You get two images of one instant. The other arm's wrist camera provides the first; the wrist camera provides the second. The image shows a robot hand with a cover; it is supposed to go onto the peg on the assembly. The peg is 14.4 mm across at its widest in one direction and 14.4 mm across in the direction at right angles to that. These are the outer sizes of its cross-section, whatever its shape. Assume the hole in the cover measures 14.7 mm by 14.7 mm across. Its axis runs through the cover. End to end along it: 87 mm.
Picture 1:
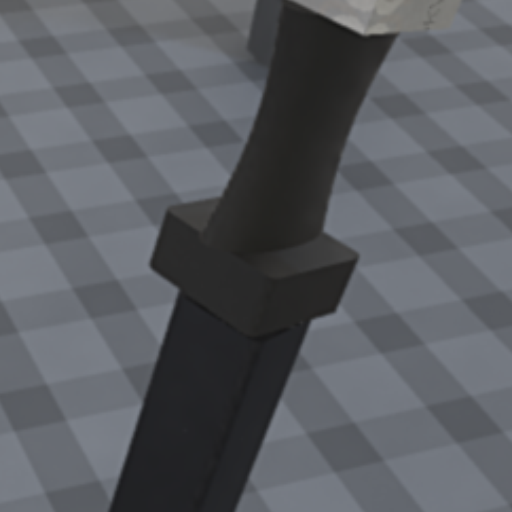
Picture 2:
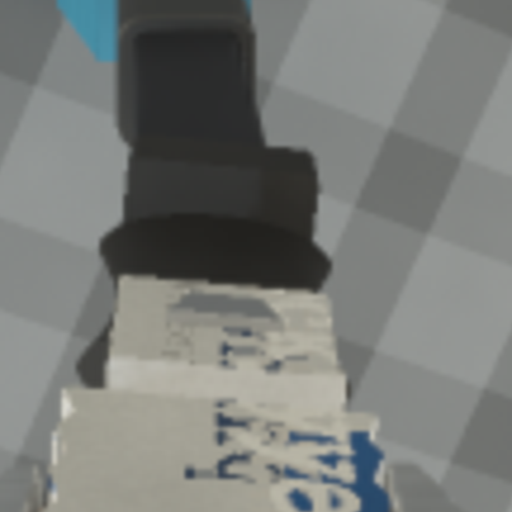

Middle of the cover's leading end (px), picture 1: (241, 289)
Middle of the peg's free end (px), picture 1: (246, 302)
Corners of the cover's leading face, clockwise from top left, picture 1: (143, 265), (235, 245), (339, 313), (249, 340)
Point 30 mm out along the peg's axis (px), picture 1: (321, 94)
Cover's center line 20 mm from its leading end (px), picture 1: (293, 152)
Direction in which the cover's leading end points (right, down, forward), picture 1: [-0.20, 0.81, 0.55]
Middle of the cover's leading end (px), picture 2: (215, 228)
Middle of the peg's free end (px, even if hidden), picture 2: (203, 216)
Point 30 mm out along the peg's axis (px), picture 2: (217, 322)
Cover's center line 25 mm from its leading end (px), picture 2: (214, 318)
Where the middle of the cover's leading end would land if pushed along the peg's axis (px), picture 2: (214, 222)
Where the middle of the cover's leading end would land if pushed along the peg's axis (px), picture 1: (237, 302)

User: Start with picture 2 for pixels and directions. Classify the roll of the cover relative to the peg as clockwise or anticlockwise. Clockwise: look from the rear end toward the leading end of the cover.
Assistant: Clockwise

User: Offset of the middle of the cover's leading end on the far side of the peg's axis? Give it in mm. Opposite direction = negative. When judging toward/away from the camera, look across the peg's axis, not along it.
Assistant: 0.9

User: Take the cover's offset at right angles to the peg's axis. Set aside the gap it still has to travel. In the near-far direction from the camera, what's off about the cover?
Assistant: It's too far from the camera.

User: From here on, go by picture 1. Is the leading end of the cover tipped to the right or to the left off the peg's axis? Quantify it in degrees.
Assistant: 1° left

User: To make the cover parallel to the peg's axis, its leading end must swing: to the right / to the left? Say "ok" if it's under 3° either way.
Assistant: ok
